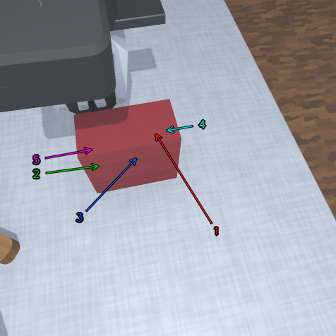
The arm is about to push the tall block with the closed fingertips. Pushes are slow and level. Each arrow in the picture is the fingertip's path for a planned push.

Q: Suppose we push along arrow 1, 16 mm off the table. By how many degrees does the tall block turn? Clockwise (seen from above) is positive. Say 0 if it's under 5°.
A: -60

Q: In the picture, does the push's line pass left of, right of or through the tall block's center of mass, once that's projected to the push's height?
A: Right of it

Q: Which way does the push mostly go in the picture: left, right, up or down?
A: up

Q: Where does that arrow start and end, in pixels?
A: From [211, 223] to [155, 134]
